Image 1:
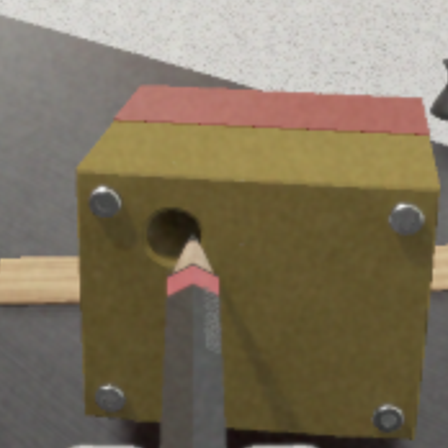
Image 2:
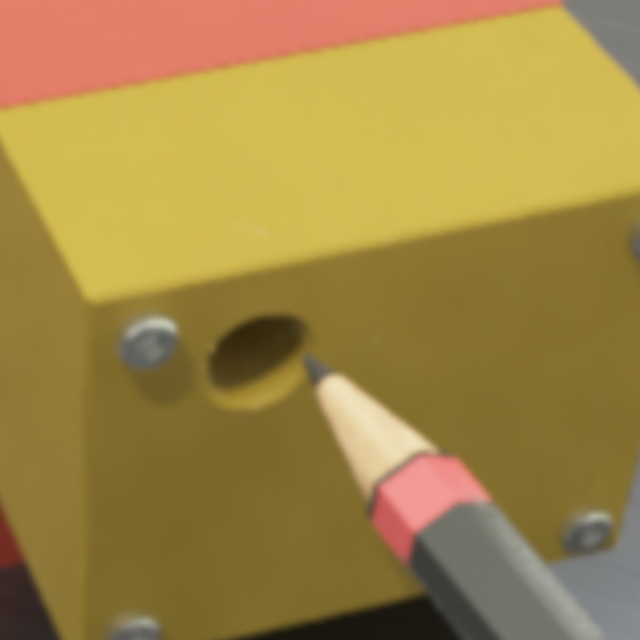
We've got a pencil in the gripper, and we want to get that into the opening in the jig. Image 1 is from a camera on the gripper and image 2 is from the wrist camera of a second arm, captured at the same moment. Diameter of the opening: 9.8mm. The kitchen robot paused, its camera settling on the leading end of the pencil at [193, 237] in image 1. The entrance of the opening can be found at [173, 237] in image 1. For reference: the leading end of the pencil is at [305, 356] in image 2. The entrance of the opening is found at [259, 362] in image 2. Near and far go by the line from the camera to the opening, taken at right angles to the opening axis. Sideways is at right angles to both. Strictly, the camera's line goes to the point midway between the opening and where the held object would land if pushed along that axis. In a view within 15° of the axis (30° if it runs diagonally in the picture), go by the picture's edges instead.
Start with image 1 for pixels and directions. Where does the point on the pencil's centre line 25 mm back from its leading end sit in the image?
[193, 311]
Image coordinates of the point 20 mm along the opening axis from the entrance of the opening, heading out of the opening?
[152, 284]
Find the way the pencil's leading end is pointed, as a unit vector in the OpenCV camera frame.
[0.00, -0.36, 0.93]
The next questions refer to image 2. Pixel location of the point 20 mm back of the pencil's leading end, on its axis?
[421, 501]
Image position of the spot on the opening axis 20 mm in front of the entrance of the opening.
[344, 500]
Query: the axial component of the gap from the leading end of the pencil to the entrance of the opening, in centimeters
0.18
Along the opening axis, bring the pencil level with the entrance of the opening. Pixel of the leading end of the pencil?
[297, 345]
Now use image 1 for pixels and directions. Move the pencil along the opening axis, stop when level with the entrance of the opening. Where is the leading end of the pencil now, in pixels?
[194, 233]
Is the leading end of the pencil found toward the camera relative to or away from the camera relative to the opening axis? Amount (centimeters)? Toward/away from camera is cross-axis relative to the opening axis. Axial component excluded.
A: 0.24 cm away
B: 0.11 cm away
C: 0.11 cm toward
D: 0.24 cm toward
D
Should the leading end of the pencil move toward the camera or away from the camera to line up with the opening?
away
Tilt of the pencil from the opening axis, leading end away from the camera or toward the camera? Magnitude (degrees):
2 degrees toward
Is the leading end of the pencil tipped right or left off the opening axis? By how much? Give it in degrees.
10 degrees left
